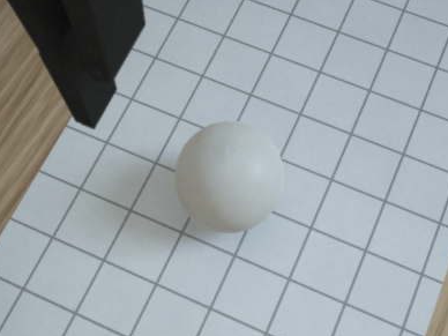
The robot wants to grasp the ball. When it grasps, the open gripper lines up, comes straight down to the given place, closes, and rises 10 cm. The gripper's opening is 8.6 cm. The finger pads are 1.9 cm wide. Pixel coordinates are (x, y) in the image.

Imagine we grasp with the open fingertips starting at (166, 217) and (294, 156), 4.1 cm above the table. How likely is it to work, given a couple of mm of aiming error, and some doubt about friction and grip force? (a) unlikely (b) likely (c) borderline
b
